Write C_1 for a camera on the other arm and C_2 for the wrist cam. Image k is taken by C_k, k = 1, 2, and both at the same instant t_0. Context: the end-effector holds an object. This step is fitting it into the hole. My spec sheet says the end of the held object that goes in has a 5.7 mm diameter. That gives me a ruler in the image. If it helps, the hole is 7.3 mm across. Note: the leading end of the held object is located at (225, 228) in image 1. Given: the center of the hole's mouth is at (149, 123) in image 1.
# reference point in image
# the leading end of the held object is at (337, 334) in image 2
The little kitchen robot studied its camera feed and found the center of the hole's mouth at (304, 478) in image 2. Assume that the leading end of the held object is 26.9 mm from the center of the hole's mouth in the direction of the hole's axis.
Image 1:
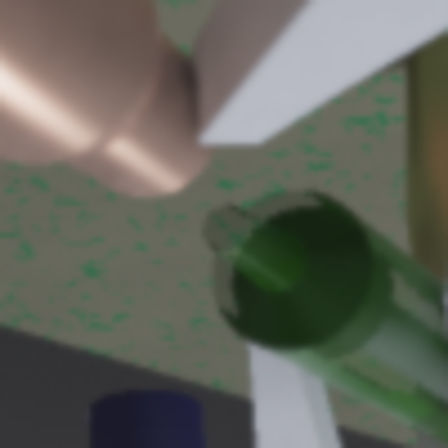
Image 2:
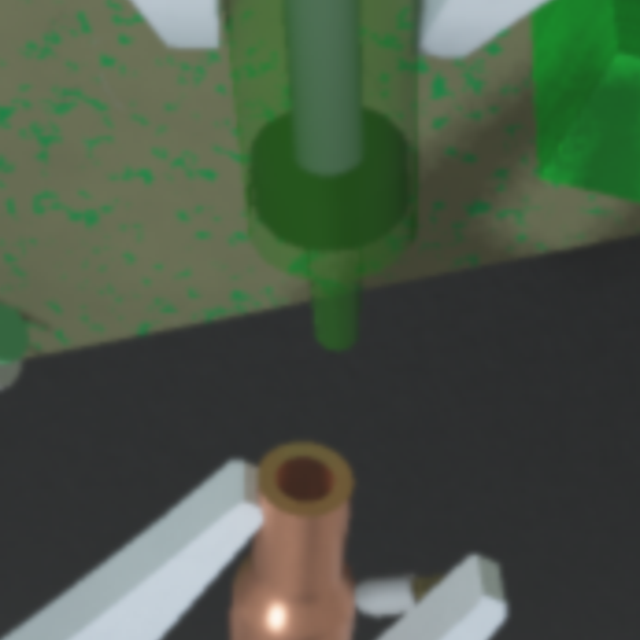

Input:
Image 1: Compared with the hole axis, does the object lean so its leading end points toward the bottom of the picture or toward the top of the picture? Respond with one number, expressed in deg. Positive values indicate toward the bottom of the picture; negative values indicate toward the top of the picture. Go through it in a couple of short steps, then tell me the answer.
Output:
Leading end at (225, 228)
50 mm back along its center line: (392, 335)
If it were straight, that would be at (343, 304)
The difference has a component of 35.4 px toward the bottom of the picture
At about 8.34 px/mm, that's 35.4 / 8.34 = 4.2 mm
Its tail end leans asin(4.2 / 50) = 5° that way, so its leading end points toward the top of the picture
Answer: -5

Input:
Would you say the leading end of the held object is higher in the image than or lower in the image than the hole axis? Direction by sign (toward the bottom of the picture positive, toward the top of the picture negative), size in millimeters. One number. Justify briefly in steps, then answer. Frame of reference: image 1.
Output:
Leading end at (225, 228), hole at (149, 123)
Gap along the axis ≈ 26.9 mm
Pushed straight in, it lands at (127, 165)
Its miss has a component of 38.8 px toward the bottom of the picture
Scale that way ≈ 12.39 px/mm
Offset = 38.8 / 12.39 = 3.1 mm
Answer: +3.1
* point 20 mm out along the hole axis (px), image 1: (222, 177)
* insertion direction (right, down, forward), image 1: [-0.47, -0.17, -0.86]
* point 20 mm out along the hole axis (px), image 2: (315, 360)
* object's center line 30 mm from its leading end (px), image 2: (327, 117)
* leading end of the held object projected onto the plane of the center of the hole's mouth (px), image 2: (321, 499)

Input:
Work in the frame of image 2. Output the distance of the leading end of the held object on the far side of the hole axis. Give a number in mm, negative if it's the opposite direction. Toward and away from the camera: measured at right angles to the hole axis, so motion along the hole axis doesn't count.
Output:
-2.9

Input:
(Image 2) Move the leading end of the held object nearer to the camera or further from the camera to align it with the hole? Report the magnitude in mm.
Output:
further, 2.9 mm
